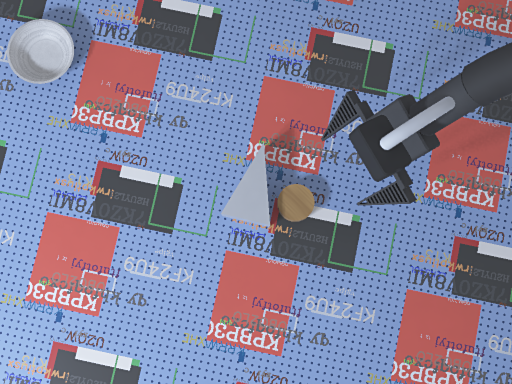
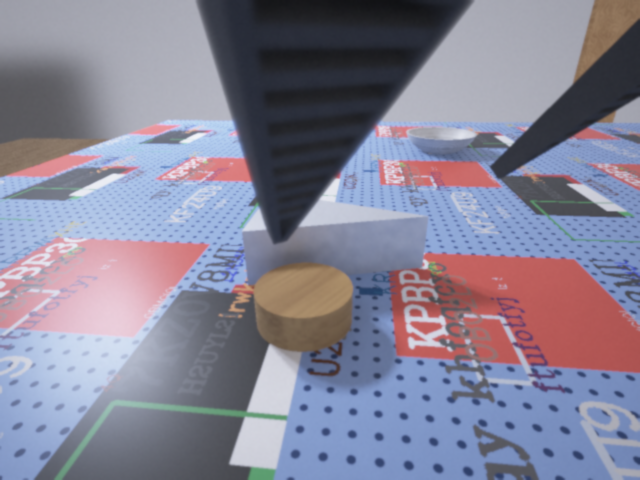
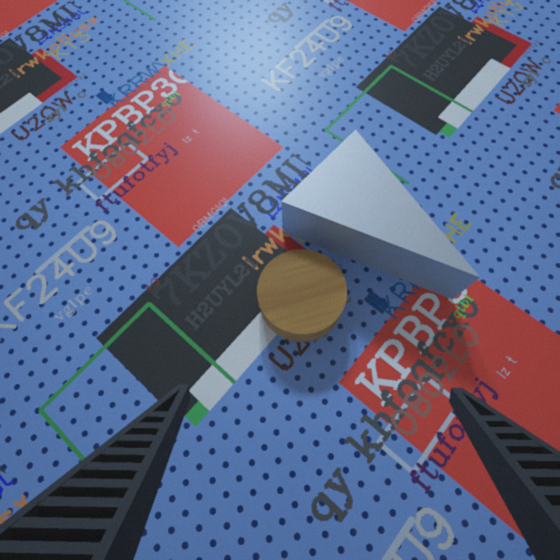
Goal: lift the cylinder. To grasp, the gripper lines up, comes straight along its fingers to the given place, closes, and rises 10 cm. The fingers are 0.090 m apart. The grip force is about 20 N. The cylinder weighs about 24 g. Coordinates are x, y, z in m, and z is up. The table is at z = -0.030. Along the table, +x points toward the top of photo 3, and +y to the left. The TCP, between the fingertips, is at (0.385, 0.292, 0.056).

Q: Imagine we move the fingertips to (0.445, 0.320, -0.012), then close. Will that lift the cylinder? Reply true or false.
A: false
